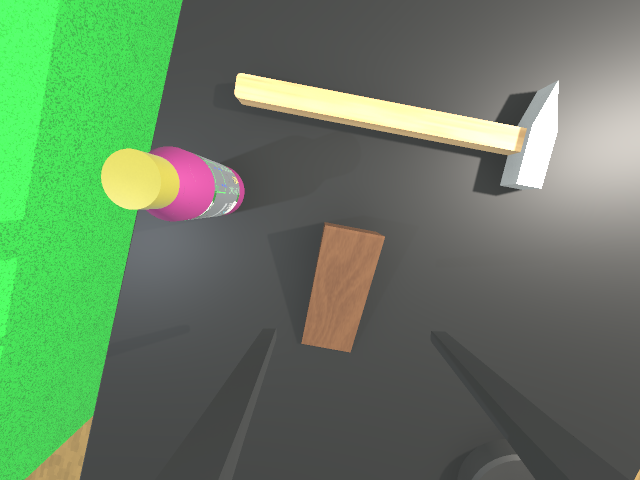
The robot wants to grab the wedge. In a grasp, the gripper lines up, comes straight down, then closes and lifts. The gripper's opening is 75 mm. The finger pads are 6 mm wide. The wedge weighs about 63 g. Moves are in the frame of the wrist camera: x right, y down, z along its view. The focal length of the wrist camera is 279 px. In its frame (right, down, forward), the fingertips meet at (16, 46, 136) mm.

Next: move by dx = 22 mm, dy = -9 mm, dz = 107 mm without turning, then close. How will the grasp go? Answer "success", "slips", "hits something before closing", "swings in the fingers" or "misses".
hits something before closing
